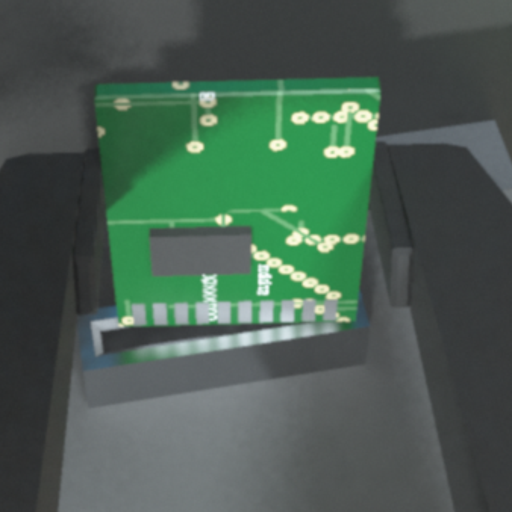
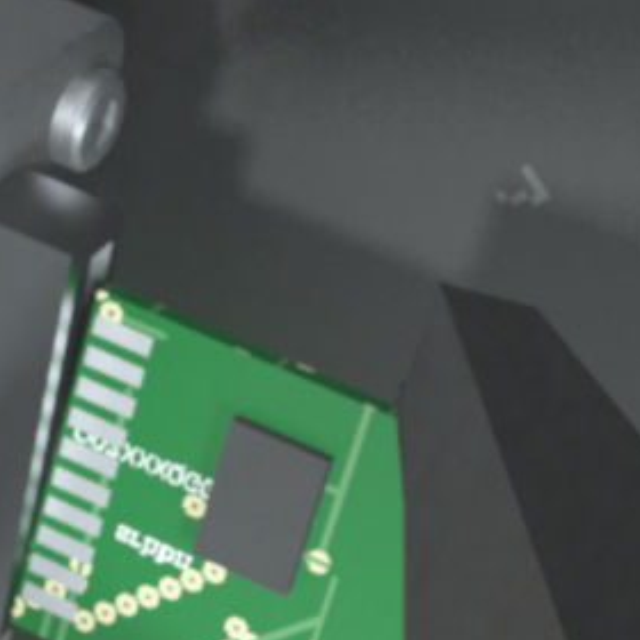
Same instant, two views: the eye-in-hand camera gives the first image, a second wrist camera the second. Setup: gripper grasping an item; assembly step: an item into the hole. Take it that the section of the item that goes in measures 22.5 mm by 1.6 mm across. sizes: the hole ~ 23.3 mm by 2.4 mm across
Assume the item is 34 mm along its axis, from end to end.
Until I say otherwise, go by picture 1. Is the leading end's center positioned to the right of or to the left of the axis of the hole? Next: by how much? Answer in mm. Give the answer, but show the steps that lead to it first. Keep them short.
Leading end at (236, 317), hole at (221, 319)
Gap along the axis ≈ 0.1 mm
Pushed straight in, it lands at (236, 318)
Its miss has a component of 15.1 px to the right
Scale that way ≈ 10.47 px/mm
Offset = 15.1 / 10.47 = 1.4 mm
Final answer: Right, 1.4 mm
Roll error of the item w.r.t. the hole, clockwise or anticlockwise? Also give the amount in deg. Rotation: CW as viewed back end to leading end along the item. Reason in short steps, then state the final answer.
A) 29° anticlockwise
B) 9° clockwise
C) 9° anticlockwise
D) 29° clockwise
Across its leading end, its midline runs from (119, 320) to (354, 314)
Matched to the hole, that would run from (120, 335) to (351, 299)
So it's rolled about 9° clockwise
Final answer: B
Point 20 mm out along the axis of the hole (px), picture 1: (220, 192)
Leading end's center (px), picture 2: (57, 456)
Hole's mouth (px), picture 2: (60, 434)
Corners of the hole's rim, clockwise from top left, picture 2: (83, 273), (104, 257), (40, 578), (20, 597)
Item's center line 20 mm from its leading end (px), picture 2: (365, 596)
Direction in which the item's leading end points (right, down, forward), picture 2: [-0.90, -0.39, 0.22]
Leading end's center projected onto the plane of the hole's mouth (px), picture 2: (55, 455)
